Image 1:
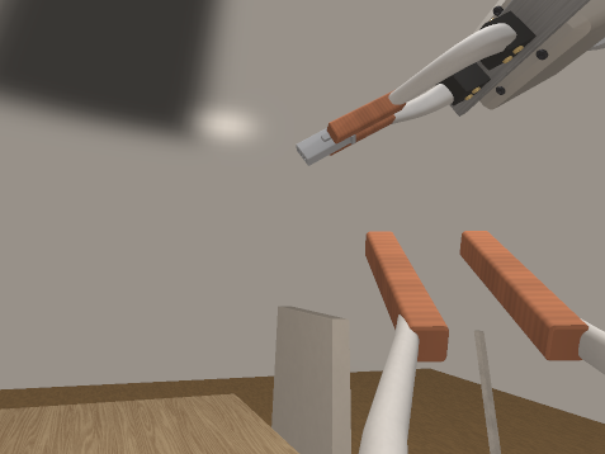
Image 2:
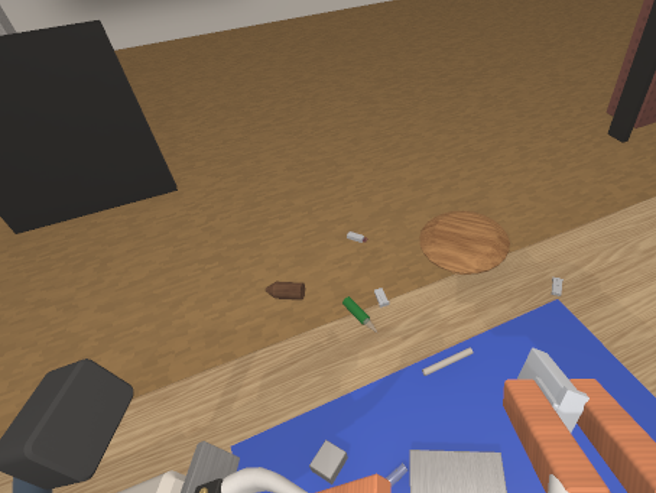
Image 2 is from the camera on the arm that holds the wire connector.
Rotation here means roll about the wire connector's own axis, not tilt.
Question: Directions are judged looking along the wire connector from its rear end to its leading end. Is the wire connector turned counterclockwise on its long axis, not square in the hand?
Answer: No
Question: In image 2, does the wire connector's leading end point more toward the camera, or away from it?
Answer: Away
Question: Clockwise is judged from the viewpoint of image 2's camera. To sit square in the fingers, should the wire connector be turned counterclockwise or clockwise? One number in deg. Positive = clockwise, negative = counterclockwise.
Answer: -22
